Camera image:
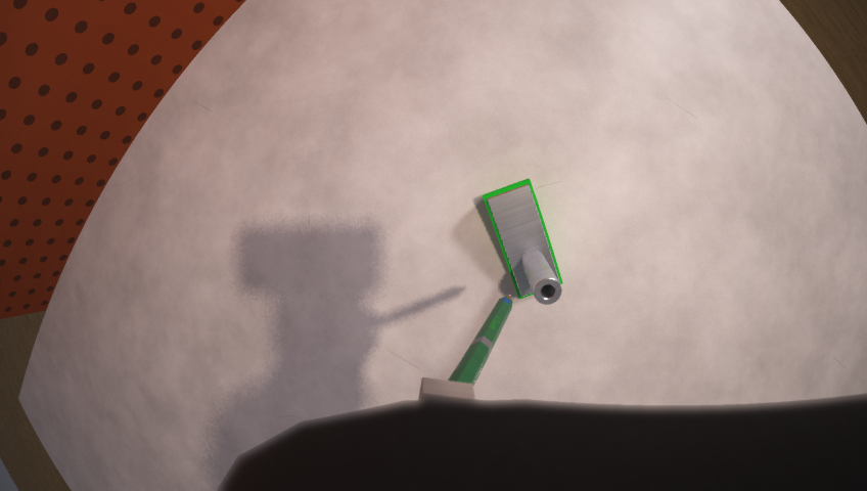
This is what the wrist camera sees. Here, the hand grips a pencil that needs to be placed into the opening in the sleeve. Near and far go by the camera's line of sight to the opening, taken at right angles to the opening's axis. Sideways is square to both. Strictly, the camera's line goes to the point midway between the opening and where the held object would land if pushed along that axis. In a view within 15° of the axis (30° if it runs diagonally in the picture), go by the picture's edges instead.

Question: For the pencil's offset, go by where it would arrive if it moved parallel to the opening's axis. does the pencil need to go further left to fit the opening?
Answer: no

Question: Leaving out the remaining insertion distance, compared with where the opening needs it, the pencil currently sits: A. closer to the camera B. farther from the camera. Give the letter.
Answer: A

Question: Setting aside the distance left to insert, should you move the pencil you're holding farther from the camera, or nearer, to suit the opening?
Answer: Farther

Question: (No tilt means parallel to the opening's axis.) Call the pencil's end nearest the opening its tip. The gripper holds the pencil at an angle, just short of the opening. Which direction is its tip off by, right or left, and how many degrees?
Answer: Right, 11 degrees

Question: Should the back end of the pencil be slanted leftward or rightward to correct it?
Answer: It should be slanted rightward.

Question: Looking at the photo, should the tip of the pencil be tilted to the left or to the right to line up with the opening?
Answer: To the left.

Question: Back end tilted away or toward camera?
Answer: toward
